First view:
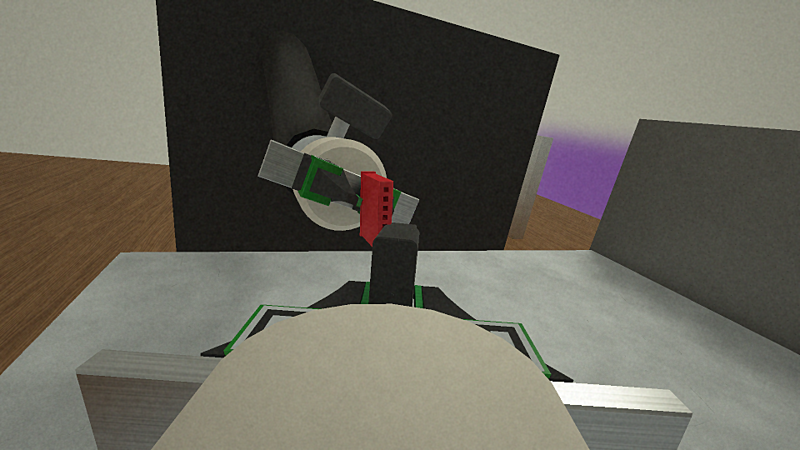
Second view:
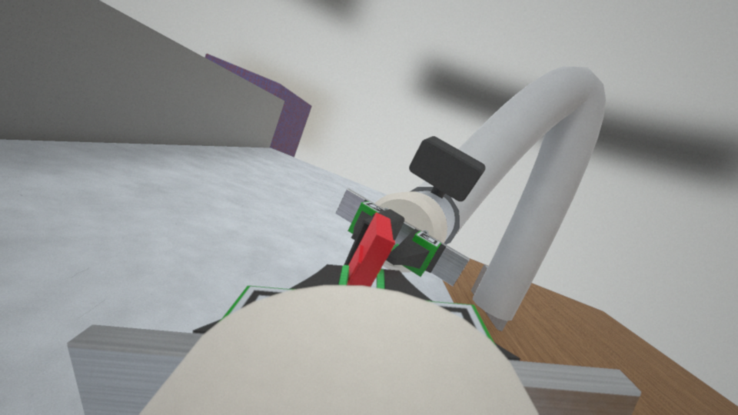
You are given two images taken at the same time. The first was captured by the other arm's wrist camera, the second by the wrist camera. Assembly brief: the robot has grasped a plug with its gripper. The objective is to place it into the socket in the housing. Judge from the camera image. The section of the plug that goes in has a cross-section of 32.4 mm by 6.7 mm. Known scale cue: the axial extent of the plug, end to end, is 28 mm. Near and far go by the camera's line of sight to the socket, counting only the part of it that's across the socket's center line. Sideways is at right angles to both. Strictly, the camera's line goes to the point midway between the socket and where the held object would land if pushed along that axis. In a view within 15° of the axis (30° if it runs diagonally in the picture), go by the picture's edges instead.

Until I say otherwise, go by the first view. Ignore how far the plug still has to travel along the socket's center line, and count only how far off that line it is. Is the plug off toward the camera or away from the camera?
toward the camera
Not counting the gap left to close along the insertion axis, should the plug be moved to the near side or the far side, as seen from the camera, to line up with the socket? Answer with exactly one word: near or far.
far
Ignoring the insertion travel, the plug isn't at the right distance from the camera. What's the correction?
Move it farther from the camera.
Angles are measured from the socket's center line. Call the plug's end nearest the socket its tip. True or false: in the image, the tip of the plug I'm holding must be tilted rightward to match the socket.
False
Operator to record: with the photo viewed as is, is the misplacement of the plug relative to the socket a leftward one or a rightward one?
Leftward
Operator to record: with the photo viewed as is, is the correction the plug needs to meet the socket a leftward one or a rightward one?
Rightward
